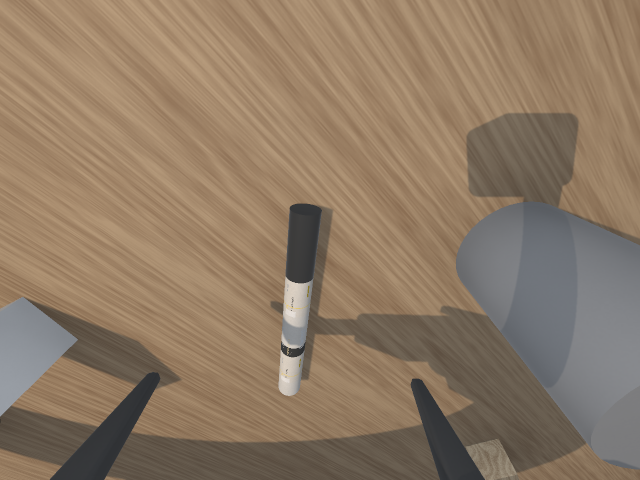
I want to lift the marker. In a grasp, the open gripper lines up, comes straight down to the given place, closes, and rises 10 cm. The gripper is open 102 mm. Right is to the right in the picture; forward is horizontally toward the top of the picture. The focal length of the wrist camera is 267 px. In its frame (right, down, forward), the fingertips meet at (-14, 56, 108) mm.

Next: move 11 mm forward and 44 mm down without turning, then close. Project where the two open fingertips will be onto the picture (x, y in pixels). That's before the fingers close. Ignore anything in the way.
(198, 286) and (389, 292)

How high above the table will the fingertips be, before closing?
20 mm

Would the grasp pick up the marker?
No.

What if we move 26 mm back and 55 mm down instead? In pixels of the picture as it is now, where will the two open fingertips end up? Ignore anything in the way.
(217, 322) and (378, 327)

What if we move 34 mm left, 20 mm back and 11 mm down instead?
(112, 381) and (327, 386)

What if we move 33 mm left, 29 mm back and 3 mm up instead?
(100, 423) and (329, 428)

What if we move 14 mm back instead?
(168, 397) and (406, 402)
